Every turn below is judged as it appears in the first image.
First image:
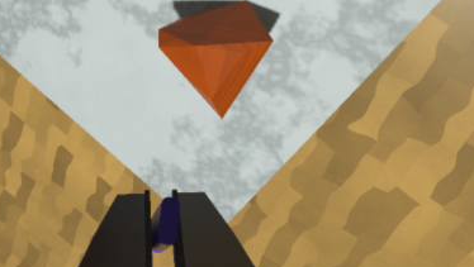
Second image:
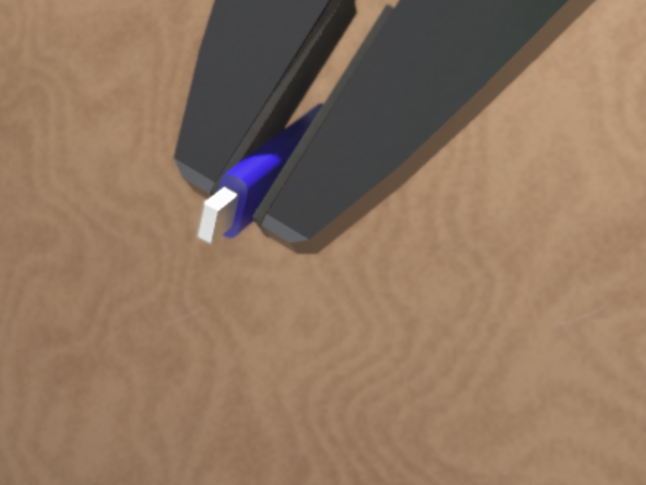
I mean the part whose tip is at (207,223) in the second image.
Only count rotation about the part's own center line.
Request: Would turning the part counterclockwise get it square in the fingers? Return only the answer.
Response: Yes

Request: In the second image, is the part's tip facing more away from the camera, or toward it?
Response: Toward

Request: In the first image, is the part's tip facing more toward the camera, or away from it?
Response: Away

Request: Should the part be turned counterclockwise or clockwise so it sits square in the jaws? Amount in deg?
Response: 8° counterclockwise
